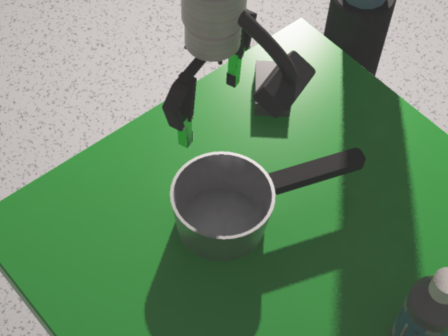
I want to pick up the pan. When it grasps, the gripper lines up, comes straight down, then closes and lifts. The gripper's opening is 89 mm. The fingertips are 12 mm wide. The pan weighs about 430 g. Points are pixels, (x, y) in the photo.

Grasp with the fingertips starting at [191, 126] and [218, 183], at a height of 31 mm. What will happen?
It's held firmly, and lifts cleanly.
